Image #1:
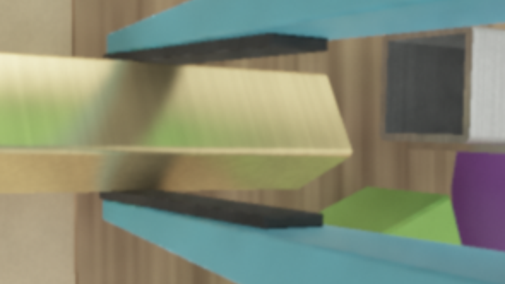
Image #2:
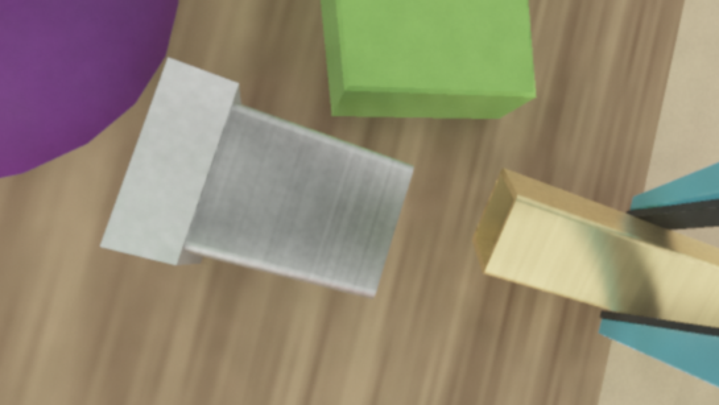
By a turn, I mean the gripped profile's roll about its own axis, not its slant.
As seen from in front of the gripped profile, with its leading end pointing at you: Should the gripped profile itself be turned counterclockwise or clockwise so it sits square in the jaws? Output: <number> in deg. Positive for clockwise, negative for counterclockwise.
-27
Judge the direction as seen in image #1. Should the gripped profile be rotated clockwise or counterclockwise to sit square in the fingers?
Clockwise
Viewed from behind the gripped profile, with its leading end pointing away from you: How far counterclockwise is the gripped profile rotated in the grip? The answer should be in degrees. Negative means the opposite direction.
27
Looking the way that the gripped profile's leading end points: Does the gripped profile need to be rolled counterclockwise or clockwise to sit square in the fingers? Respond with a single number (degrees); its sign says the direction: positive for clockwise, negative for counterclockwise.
27
